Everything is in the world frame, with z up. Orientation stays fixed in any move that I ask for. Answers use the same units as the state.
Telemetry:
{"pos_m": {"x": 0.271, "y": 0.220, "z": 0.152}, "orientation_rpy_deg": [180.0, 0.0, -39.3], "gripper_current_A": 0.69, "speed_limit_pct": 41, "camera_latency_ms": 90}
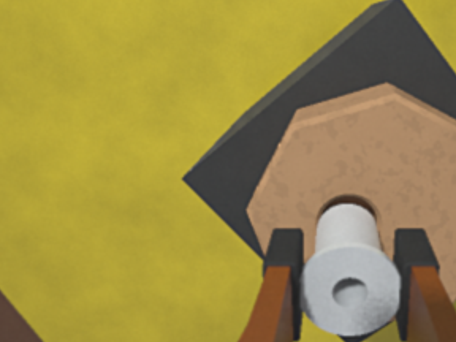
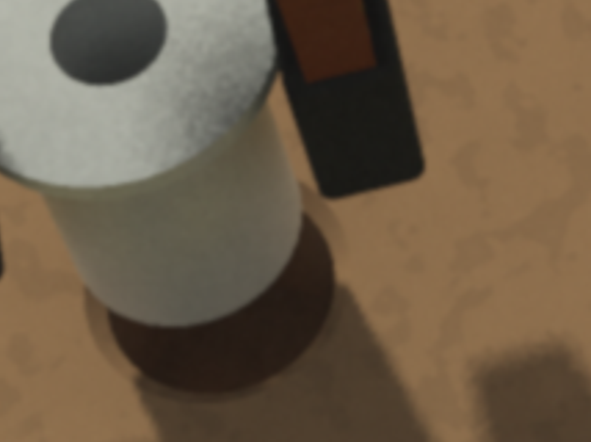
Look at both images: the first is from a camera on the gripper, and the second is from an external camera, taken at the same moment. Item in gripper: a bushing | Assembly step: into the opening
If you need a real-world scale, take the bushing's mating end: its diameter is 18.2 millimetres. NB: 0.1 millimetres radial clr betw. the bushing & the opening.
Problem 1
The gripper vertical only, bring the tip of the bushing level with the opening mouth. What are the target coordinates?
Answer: {"x": 0.271, "y": 0.220, "z": 0.144}

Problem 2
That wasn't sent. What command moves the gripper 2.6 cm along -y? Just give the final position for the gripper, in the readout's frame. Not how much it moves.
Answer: {"x": 0.271, "y": 0.194, "z": 0.152}
